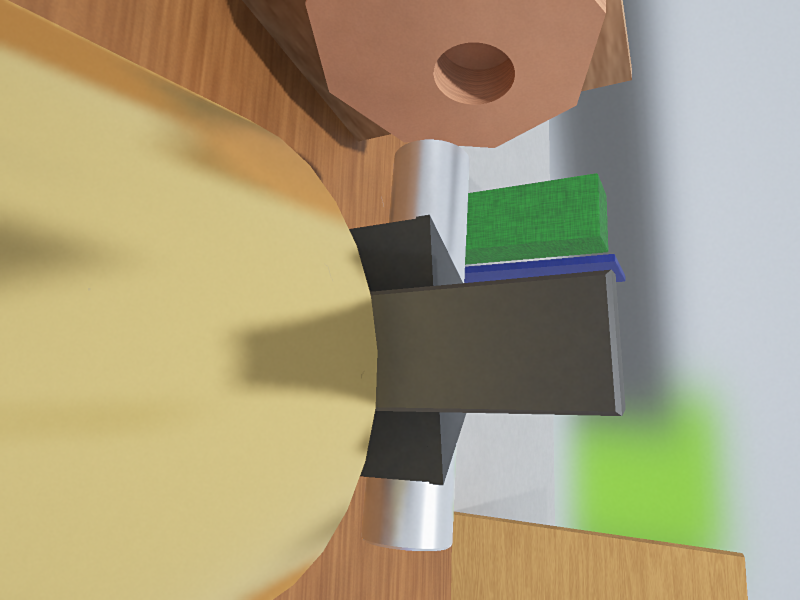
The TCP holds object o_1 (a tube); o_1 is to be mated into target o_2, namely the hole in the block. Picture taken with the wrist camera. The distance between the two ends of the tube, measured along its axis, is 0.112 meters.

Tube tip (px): (431,160)
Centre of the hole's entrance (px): (473,75)
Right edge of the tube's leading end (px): (469,162)
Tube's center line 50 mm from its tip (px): (421,313)
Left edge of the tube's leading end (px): (394,158)
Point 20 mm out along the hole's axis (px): (468,125)
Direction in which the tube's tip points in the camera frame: [0.08, -0.96, 0.27]
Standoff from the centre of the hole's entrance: 29.7 mm
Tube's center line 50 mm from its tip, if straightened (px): (410,306)
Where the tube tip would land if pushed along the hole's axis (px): (442,87)

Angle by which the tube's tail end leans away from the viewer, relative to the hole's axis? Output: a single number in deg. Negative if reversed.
6

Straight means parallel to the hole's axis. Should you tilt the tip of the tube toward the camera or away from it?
away

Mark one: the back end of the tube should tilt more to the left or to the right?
left

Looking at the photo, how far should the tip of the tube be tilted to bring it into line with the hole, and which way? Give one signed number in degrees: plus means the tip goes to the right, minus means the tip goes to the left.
4°

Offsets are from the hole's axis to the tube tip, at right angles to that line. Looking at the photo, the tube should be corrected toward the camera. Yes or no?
Yes

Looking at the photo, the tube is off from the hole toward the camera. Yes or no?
No

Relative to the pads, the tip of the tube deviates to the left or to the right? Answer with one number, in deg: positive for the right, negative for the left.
1
